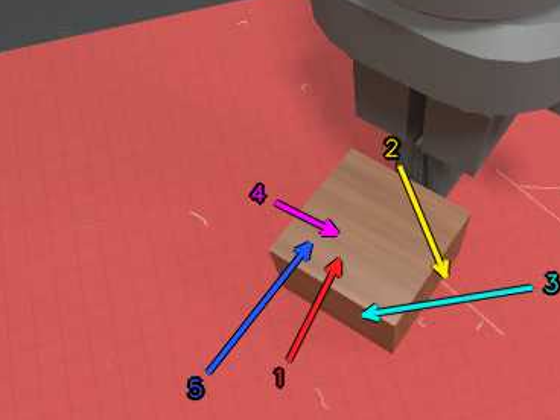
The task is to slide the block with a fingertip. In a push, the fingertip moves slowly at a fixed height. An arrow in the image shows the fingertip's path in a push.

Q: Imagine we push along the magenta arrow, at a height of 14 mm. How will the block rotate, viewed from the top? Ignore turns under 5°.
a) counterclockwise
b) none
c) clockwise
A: b
